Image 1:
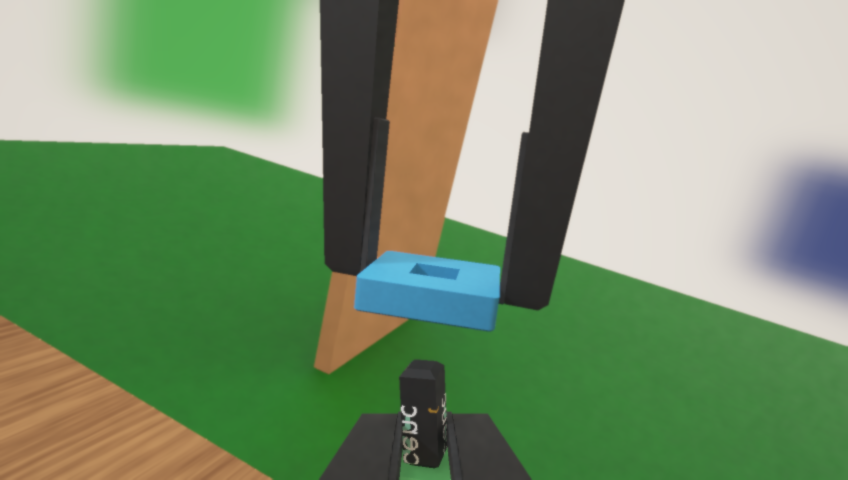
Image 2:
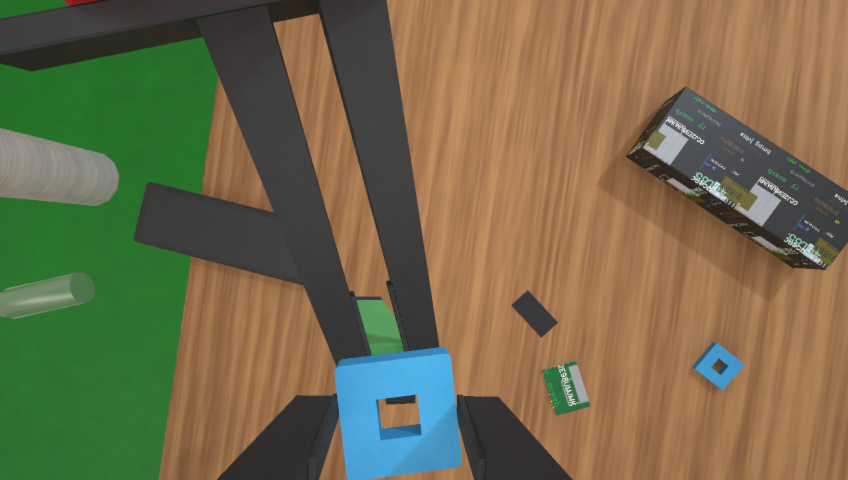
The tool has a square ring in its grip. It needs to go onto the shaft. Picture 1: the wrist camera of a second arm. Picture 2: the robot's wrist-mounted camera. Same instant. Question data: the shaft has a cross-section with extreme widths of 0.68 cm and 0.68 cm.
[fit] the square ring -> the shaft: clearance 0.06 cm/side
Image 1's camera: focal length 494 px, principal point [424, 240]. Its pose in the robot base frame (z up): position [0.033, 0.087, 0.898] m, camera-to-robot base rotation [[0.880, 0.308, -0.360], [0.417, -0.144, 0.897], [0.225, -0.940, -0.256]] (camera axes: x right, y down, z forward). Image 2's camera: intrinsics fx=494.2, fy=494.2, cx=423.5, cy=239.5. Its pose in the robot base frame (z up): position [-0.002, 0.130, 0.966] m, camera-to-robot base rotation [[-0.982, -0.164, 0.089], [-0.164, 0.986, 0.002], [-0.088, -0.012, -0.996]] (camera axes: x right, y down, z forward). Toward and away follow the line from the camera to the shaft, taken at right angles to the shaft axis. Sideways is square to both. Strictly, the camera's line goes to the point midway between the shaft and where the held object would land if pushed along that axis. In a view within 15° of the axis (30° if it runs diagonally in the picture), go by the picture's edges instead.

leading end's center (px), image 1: [431, 301]
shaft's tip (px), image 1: [422, 364]
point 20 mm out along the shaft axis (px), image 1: [417, 257]
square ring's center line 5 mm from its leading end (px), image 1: [435, 273]
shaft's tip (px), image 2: [402, 391]
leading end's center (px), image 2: [398, 406]
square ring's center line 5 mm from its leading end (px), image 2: [398, 416]
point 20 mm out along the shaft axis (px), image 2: [418, 426]
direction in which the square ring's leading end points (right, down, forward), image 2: [-0.05, -0.03, 1.00]
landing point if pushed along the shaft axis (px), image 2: [390, 386]
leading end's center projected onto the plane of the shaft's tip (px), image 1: [434, 368]
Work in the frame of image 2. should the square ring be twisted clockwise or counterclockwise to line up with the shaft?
clockwise
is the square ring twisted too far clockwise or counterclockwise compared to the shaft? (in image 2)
counterclockwise
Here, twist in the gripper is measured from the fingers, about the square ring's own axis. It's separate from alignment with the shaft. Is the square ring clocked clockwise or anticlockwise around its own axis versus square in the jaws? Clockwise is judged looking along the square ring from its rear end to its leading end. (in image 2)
anticlockwise
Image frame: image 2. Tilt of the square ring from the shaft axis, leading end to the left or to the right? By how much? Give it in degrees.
8° right
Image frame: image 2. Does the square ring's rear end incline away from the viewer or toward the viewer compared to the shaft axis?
toward
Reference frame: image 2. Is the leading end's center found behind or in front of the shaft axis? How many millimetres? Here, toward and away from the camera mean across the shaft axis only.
2.2 mm in front
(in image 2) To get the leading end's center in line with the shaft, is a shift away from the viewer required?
yes
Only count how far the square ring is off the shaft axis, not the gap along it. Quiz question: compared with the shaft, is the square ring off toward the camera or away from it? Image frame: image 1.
Toward it
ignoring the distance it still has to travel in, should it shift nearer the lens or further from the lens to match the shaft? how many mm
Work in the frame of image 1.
further from the lens, 1.9 mm
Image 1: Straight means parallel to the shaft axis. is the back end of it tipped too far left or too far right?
right
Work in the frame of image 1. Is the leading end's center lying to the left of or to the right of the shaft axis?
right
